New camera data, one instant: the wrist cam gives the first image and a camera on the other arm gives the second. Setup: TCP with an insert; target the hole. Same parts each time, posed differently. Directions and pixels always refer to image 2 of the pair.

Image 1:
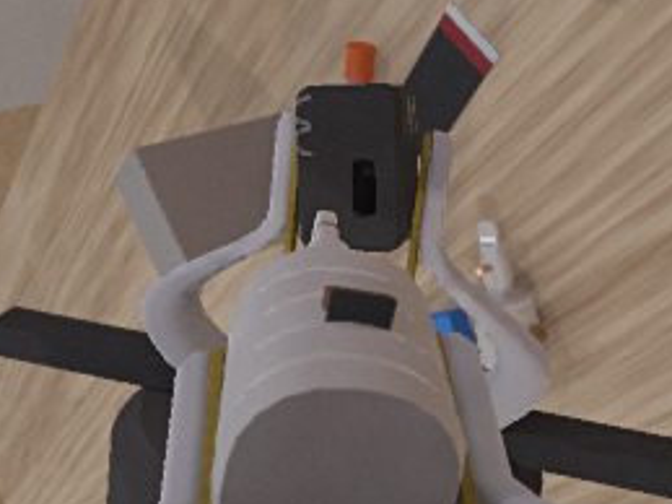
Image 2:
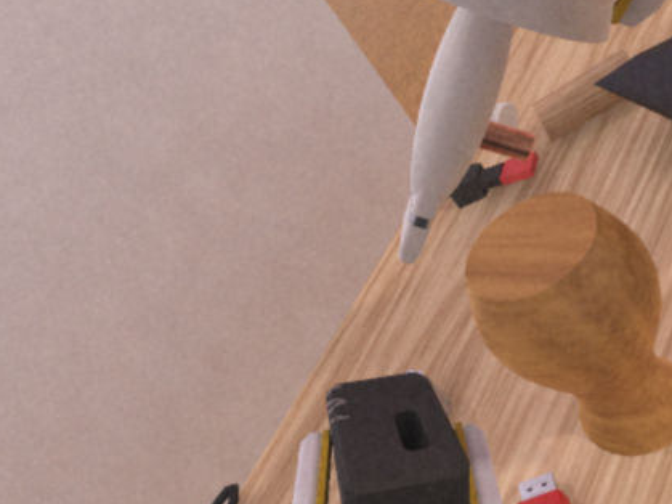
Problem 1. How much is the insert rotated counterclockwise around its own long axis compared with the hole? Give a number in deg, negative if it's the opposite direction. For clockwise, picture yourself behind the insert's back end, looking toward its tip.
-14.7
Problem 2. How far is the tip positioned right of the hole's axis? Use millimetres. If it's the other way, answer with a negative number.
1
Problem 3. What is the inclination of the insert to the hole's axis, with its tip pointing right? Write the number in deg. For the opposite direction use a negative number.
-18.4
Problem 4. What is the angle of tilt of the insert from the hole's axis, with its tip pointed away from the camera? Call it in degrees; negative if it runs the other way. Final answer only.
14.5
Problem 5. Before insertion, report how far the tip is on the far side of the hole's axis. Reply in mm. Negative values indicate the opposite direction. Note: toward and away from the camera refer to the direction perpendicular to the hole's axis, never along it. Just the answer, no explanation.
-3
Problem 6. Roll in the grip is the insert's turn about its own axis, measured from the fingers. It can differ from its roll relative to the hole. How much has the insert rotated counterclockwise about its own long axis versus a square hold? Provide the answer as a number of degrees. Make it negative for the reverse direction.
-14.7
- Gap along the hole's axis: 27 mm

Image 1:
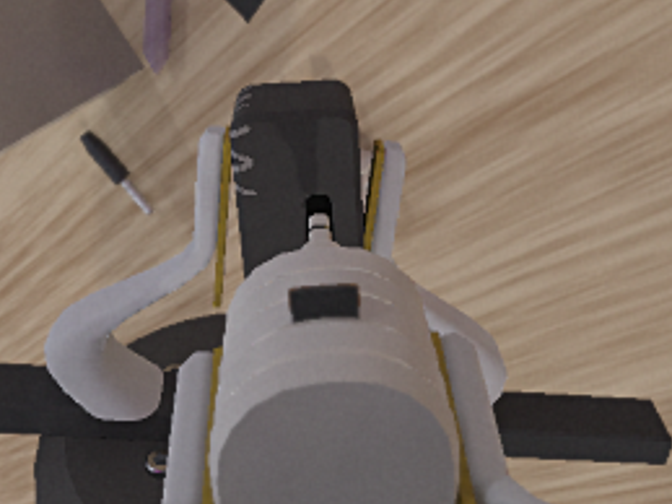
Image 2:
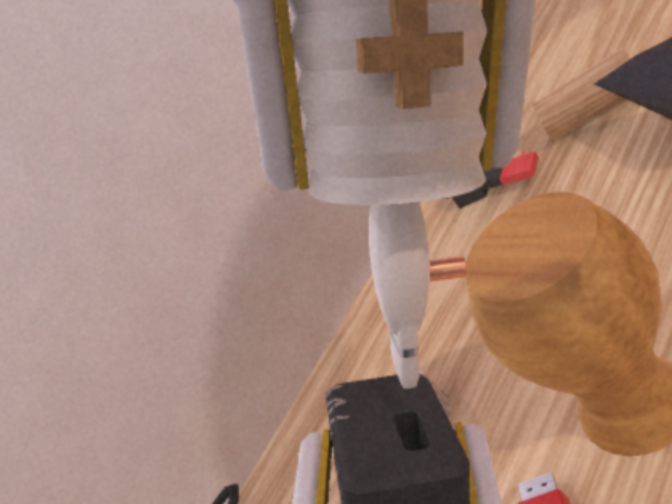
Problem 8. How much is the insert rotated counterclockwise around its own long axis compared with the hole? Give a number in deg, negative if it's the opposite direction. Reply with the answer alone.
0.0
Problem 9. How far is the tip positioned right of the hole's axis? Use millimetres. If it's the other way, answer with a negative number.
0
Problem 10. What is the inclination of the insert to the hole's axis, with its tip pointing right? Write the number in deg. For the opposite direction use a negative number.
0.0
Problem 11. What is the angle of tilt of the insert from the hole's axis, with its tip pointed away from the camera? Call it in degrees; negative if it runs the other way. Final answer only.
0.0
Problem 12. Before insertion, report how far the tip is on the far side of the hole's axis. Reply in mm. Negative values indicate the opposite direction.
2
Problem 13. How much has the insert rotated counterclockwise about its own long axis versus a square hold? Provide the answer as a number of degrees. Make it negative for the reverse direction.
0.0
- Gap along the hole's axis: 8 mm

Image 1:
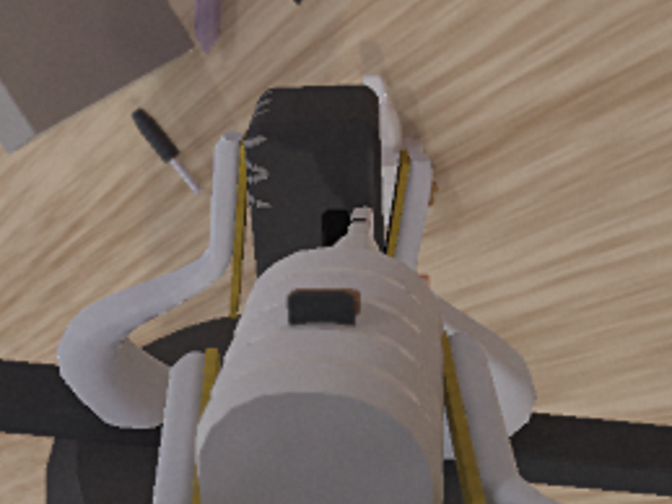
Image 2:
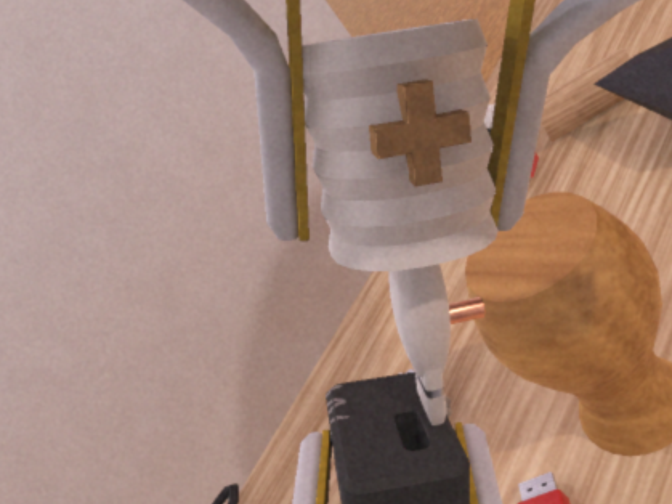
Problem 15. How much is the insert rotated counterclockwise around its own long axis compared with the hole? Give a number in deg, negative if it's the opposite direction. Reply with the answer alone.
0.3
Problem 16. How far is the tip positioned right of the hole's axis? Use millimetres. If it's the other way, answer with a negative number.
3
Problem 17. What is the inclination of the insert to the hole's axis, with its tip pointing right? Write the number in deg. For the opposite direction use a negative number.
4.3
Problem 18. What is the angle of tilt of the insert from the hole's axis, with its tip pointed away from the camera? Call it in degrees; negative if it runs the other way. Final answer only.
1.2
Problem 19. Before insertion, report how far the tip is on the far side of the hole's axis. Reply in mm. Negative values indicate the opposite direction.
3
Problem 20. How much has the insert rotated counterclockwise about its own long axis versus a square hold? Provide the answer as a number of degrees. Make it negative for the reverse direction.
0.0
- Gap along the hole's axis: 1 mm

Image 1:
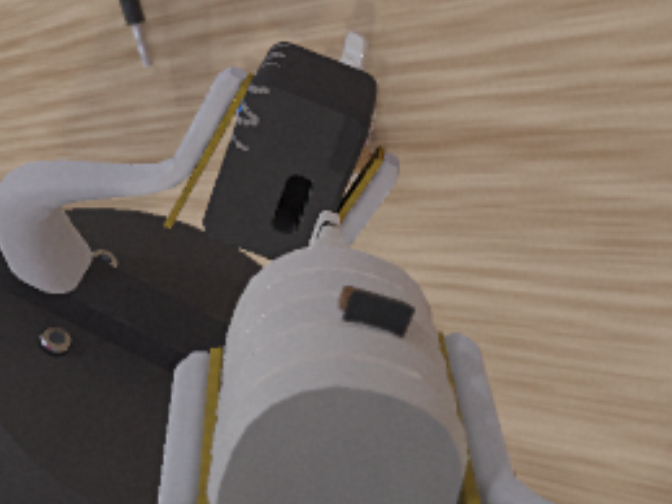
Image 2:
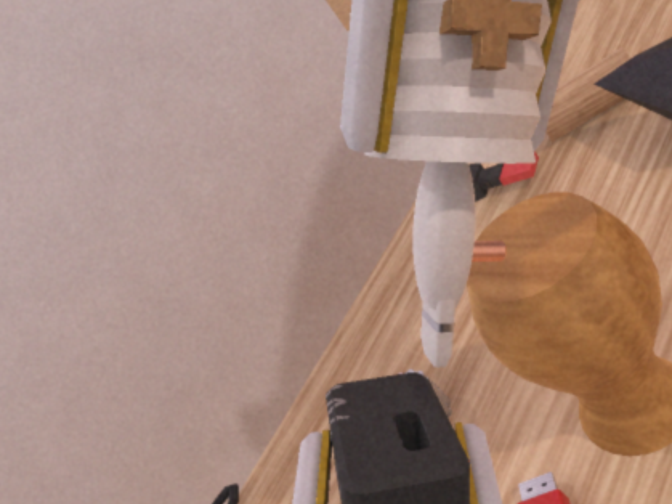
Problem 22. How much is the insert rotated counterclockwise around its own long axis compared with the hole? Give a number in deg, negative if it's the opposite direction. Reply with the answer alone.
1.0
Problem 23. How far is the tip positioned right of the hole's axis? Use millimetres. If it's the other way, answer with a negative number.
4
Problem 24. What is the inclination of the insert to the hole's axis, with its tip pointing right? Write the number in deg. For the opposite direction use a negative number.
-5.2
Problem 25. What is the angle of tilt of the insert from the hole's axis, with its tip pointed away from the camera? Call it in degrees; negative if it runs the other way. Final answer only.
-7.7
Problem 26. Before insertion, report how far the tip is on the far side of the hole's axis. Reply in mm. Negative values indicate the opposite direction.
3
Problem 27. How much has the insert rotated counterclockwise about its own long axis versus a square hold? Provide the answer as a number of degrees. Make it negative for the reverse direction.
-22.4
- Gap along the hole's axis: 9 mm

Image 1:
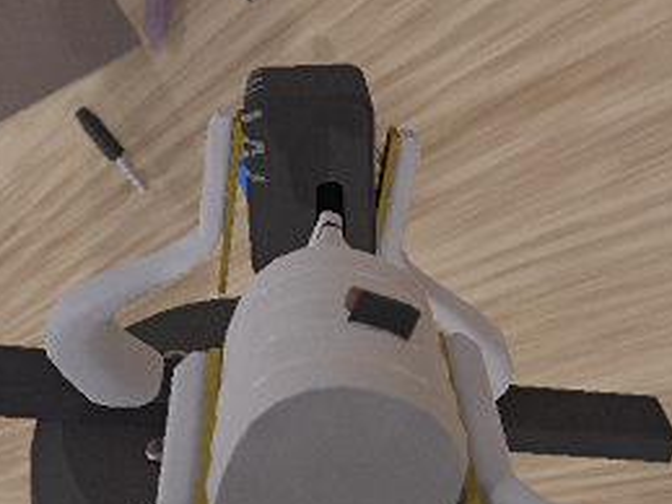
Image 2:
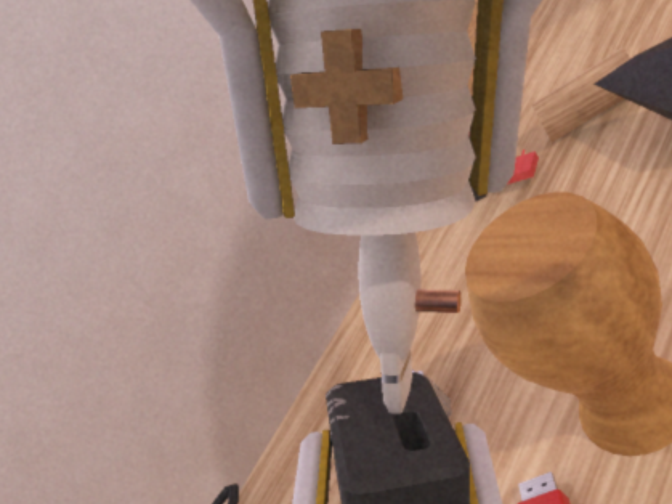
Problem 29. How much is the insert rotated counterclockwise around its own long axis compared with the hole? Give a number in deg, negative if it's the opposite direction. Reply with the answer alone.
-23.7
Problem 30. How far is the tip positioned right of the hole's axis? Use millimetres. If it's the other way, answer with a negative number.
-1
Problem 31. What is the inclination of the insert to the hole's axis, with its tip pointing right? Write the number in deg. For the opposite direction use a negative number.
0.0
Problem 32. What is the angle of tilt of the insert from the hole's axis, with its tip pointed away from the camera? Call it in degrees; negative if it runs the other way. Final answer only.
0.0
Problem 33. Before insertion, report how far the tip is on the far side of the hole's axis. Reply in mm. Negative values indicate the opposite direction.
0
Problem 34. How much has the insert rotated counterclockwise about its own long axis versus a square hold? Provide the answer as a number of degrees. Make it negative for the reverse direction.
-25.3
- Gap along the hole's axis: 5 mm

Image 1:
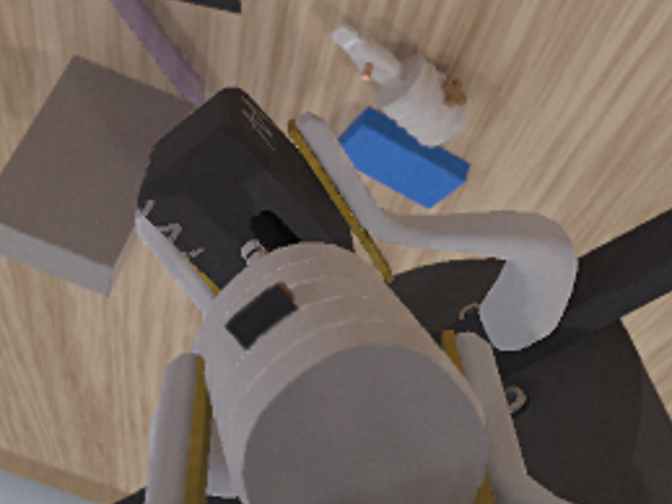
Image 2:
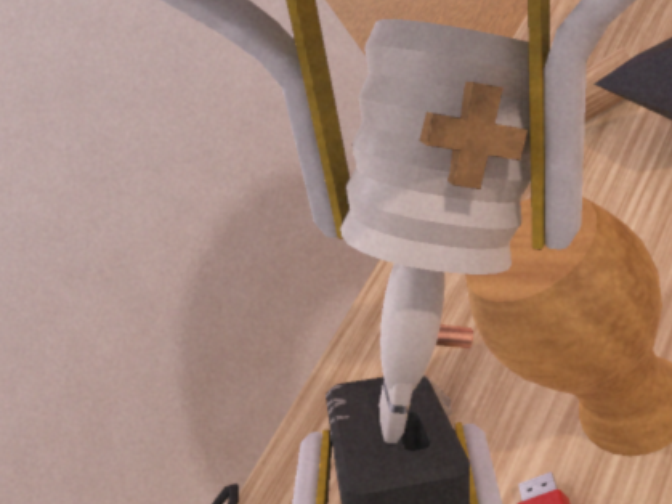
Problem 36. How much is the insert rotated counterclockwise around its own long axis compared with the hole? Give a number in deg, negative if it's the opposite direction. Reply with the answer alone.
-3.8
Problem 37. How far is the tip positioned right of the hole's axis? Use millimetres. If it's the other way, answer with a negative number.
-3
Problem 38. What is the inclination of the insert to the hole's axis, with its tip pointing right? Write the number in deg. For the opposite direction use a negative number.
-13.0
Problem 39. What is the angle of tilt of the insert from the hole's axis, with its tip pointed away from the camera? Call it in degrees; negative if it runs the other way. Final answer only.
-3.2
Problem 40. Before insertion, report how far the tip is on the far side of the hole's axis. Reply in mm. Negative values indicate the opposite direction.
-1
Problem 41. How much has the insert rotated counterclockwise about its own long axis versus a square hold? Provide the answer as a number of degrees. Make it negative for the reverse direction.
32.9
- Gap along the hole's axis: 1 mm
